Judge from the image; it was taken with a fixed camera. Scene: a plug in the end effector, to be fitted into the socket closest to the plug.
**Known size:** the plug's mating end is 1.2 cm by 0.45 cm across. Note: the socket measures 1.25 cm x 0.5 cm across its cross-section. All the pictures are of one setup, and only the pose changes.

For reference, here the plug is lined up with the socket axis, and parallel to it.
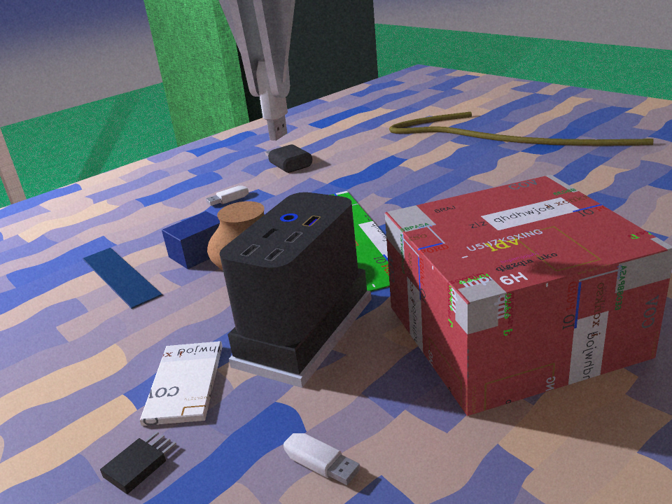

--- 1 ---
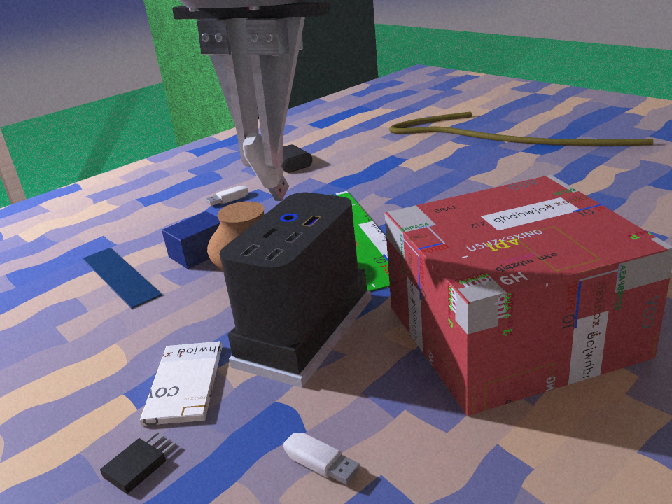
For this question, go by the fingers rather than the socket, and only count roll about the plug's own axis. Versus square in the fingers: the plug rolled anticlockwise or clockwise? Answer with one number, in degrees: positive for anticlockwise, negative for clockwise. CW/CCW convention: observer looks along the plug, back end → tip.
1

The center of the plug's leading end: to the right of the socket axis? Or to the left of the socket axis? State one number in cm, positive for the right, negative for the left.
-0.27

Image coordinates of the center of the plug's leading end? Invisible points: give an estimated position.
(282, 193)

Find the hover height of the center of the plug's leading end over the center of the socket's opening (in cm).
3.11

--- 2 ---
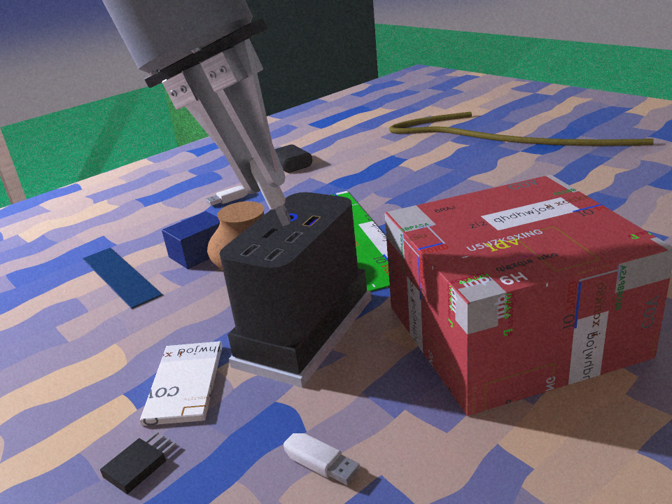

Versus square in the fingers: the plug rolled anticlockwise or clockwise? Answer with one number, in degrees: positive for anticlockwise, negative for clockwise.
32

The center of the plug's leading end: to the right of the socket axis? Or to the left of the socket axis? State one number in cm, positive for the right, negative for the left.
-0.26

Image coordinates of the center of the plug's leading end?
(287, 222)

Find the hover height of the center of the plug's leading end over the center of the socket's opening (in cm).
1.24

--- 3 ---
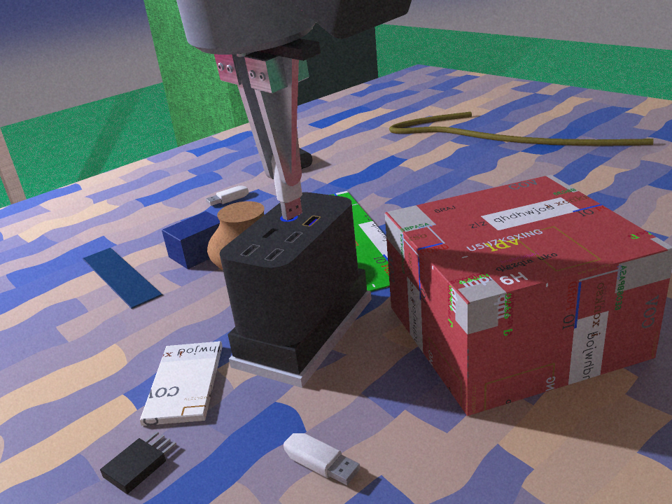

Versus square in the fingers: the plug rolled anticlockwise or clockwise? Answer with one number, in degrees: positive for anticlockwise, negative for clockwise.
0

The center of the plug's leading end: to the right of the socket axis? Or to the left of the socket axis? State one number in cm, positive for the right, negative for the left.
0.12

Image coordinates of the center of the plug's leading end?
(292, 216)

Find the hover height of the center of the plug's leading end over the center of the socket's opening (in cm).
1.33

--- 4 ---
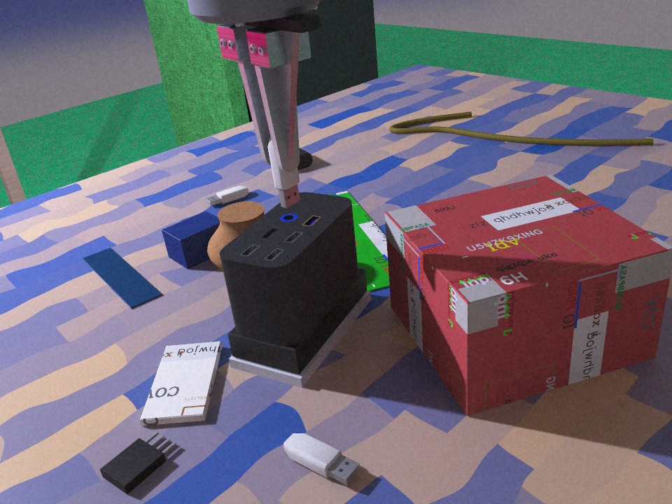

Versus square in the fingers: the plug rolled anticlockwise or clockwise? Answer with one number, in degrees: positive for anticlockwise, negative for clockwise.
12

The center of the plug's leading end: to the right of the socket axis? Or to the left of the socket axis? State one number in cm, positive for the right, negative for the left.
0.11

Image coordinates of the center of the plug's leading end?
(290, 203)

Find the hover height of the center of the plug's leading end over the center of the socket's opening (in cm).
2.40

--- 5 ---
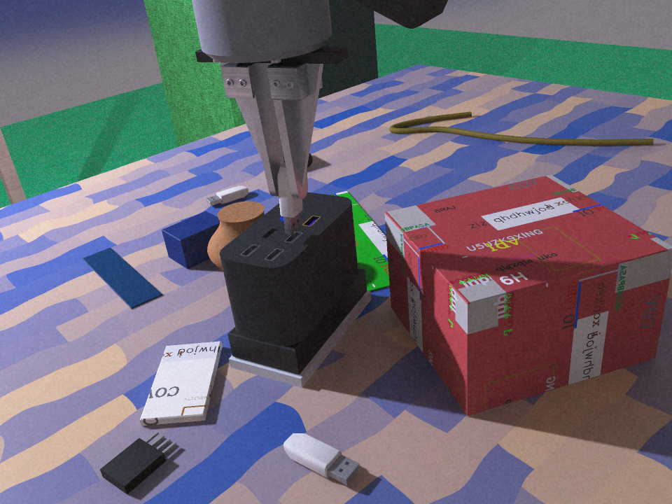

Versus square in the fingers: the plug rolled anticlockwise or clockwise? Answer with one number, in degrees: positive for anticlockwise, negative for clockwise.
0

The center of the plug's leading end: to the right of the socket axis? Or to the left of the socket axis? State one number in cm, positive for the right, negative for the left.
0.03

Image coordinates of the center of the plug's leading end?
(293, 230)

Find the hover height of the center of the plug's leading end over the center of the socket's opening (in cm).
0.55

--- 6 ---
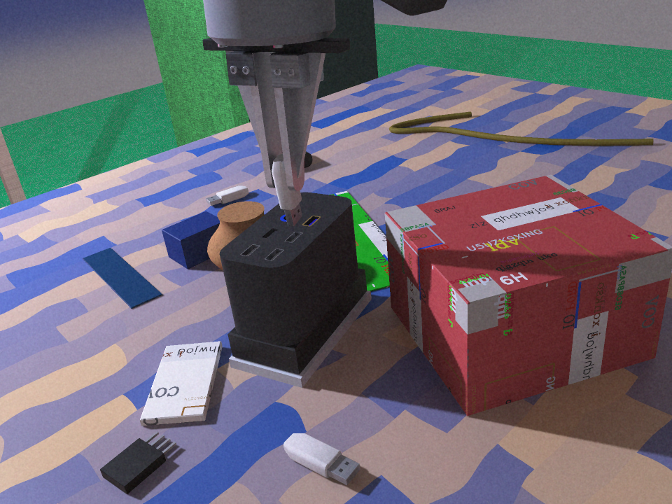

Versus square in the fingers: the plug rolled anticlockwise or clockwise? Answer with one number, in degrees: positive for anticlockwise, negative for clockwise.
4

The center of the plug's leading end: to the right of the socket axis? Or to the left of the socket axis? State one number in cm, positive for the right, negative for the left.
0.23

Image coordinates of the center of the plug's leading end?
(295, 220)

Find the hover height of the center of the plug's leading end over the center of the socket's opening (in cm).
0.89

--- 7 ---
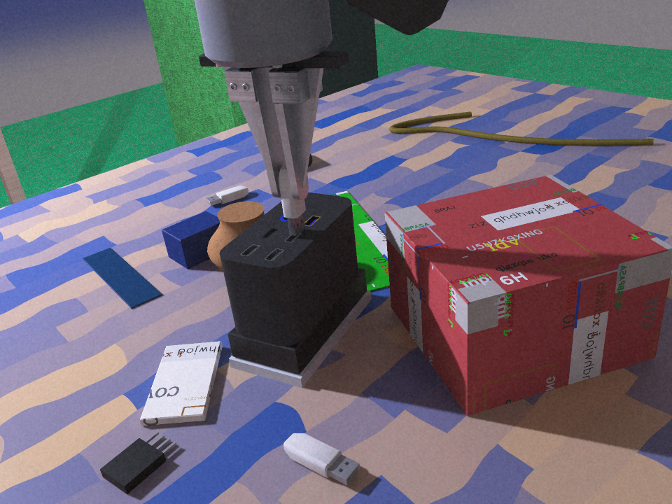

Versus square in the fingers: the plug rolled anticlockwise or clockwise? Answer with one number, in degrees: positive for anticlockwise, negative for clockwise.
0

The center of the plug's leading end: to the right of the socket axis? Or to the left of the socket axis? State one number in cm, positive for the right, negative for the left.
0.29

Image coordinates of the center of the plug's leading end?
(297, 231)

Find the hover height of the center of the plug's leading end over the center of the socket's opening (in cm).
0.17
